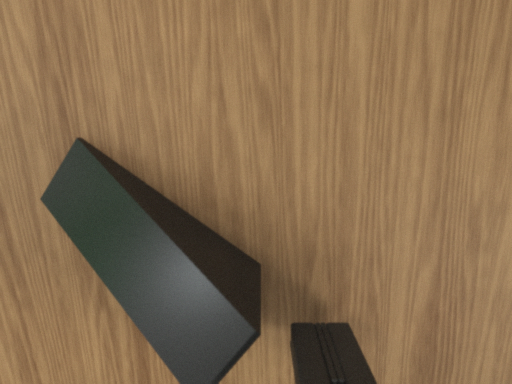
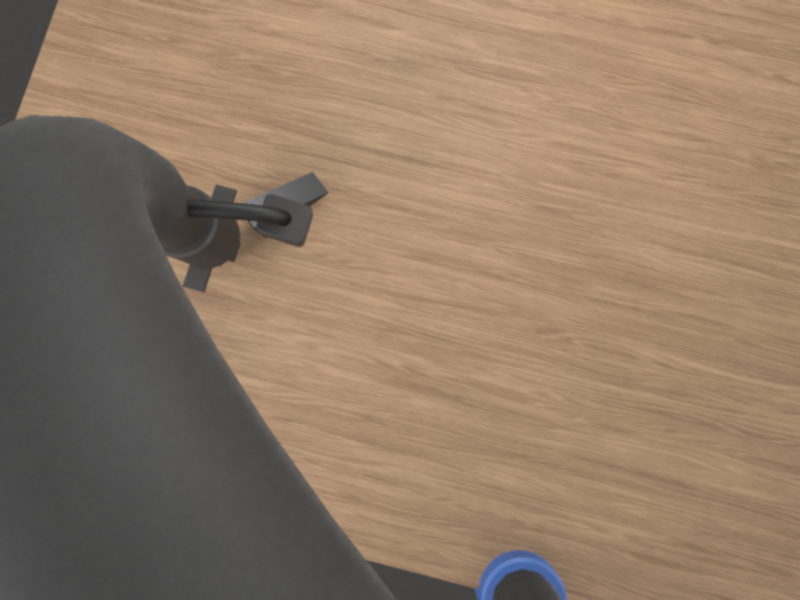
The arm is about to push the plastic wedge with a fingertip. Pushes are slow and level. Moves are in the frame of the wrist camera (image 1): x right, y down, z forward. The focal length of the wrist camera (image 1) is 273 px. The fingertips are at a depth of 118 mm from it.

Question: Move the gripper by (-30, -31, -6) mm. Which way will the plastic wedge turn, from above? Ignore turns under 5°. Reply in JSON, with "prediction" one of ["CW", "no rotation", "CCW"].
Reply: {"prediction": "CCW"}

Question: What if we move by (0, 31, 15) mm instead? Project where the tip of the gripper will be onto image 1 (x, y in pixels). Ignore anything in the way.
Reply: (312, 382)

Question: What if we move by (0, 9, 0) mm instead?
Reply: (319, 357)
